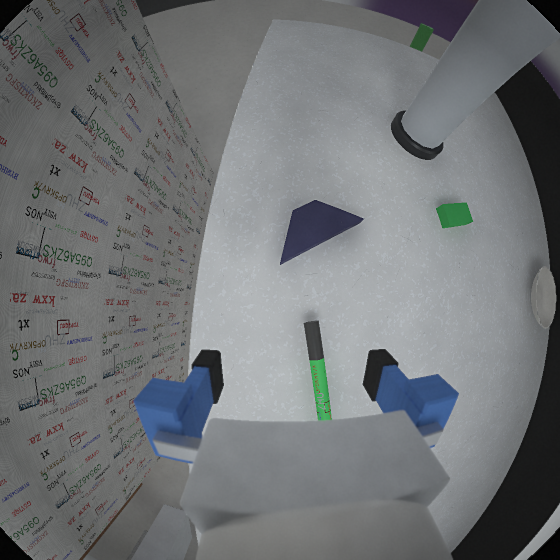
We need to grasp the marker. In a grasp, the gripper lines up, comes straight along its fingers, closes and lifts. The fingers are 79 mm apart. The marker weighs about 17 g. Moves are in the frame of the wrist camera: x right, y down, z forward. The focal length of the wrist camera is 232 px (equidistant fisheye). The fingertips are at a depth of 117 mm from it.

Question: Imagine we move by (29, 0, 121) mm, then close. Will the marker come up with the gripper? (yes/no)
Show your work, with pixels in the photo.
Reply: Open fingertips: (278, 326) and (351, 326)
Their height above the table: 8 mm
Way in: clear.
The fingers overlap it by 11 mm from their tips.
Width at the pads: 17 mm
Once gripped, the pads press on it head-on.
Weight: about 17 g
Center of mass: (320, 383)
The pads can hold that.
Answer: yes

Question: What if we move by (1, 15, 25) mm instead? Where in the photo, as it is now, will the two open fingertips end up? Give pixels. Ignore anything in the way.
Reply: (234, 376) and (353, 375)

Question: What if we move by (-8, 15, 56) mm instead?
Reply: (230, 360) and (330, 361)
